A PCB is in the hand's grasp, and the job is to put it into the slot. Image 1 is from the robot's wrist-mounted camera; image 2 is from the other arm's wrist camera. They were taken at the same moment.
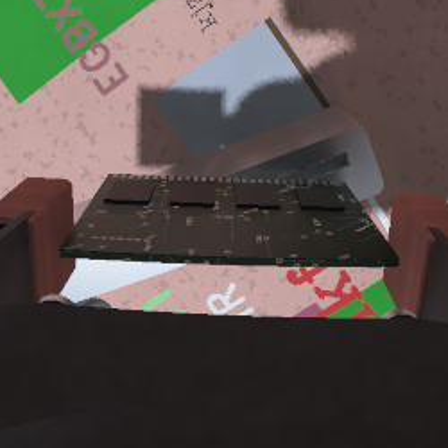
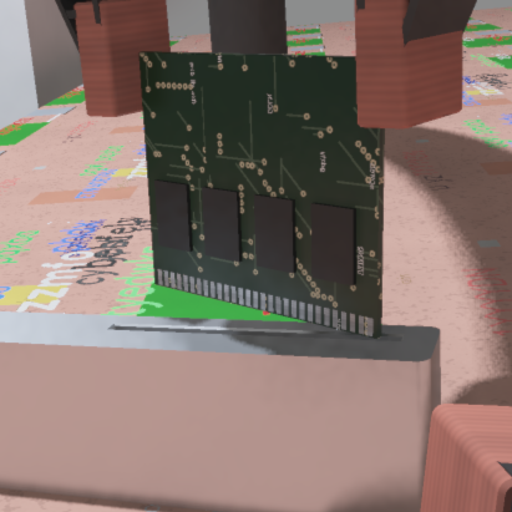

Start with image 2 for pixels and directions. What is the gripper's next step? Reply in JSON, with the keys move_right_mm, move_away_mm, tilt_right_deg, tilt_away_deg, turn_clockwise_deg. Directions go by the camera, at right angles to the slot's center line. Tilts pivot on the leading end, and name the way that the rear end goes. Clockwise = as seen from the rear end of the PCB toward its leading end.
{"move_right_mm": -2.1, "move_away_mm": -6.2, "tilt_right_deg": -2, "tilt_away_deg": 1, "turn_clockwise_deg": -24}

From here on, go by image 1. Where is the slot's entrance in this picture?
(236, 200)

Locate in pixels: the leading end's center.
(227, 180)

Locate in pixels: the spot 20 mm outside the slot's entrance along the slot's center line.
(235, 227)

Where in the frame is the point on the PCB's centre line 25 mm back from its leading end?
(228, 212)

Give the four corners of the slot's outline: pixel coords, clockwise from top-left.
(127, 234), (345, 153), (349, 164), (131, 244)

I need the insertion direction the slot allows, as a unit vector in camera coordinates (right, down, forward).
[-0.02, -0.24, 0.97]

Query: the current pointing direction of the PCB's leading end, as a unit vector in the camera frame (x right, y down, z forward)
[-0.05, -0.23, 0.97]

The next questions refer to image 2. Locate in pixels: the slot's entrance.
(248, 331)

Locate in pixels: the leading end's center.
(257, 308)

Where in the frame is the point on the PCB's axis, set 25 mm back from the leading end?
(253, 190)

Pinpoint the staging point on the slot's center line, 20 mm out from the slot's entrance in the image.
(242, 236)

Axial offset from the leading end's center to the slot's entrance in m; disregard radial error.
0.0027 m

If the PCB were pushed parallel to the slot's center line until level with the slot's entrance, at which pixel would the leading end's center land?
(258, 321)

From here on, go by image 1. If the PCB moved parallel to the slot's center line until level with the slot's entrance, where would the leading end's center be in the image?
(227, 177)
